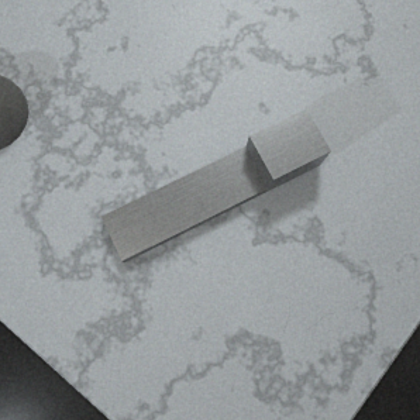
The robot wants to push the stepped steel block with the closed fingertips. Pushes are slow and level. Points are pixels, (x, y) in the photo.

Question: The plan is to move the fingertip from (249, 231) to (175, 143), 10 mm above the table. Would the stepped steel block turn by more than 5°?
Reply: Yes.
